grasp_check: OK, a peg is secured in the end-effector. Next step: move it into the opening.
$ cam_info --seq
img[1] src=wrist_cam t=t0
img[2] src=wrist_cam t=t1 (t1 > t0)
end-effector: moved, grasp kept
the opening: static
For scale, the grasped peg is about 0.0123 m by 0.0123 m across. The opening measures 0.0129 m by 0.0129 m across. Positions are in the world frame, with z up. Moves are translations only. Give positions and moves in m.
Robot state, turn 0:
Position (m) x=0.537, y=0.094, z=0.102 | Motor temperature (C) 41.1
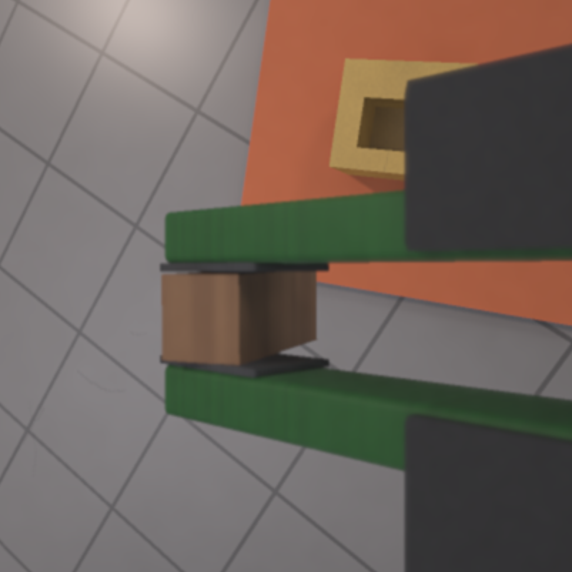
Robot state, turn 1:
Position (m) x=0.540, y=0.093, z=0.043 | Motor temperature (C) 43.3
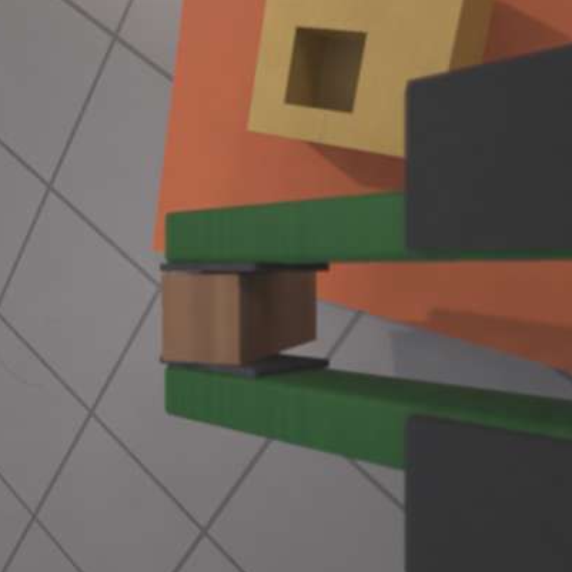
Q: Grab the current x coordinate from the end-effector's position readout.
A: 0.540

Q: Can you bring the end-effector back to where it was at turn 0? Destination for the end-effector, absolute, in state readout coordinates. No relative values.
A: x=0.537, y=0.094, z=0.102

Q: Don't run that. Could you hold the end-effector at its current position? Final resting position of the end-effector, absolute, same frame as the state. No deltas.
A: x=0.540, y=0.093, z=0.043
